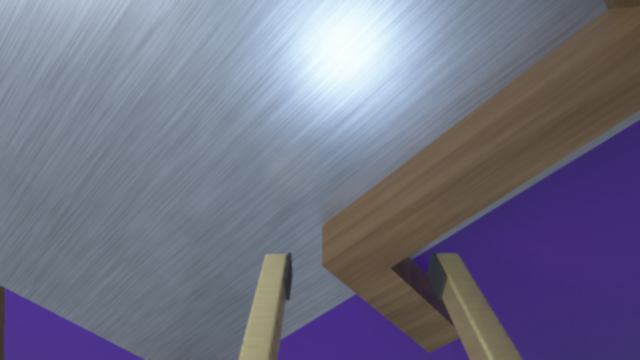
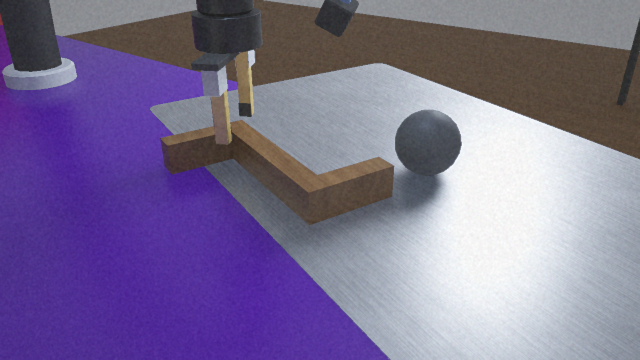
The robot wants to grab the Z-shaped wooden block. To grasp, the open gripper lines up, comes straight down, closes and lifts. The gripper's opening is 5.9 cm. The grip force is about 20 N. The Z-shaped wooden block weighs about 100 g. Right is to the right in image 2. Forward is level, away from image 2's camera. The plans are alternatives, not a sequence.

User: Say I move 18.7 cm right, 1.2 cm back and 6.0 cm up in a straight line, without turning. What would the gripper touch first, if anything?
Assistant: Nothing

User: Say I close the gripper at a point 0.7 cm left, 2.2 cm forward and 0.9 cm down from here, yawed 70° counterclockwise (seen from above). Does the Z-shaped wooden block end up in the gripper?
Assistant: No.

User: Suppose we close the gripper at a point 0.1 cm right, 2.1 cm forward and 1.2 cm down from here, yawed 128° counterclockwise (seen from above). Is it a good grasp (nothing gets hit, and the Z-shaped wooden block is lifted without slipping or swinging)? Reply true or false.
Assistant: false

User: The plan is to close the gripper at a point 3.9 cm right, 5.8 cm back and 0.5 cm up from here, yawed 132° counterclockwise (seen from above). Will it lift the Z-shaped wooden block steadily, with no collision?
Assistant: No

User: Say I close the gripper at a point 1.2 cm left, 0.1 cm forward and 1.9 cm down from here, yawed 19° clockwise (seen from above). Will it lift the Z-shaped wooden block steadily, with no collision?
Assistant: No.

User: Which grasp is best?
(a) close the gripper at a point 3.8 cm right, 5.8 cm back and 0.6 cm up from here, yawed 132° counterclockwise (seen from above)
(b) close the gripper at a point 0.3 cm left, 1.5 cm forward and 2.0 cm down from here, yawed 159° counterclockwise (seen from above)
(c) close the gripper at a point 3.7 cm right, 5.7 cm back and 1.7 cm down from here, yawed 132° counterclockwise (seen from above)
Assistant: (c)
